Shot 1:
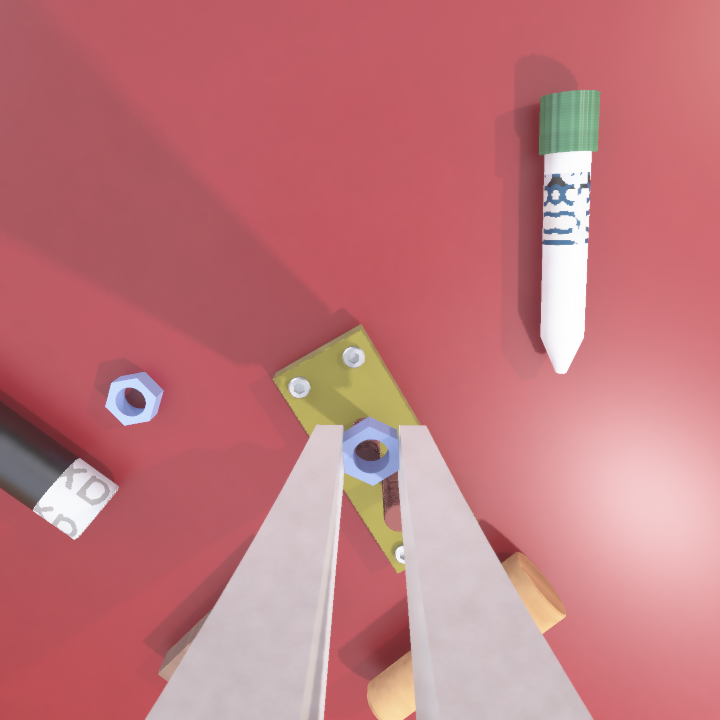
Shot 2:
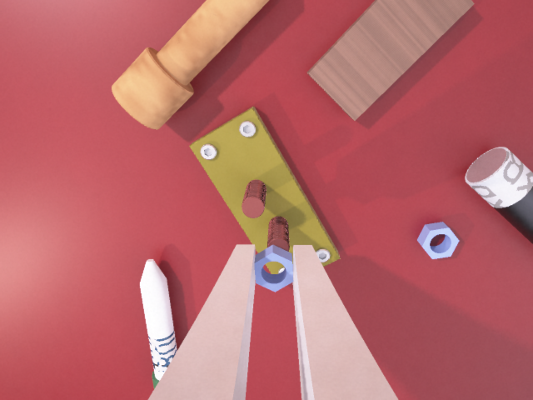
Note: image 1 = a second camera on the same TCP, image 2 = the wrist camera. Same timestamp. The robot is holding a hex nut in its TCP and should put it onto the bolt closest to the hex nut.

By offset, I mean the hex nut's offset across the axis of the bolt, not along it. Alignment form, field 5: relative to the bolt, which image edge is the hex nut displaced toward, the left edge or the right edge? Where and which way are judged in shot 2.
Left edge

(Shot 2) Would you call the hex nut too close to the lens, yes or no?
No
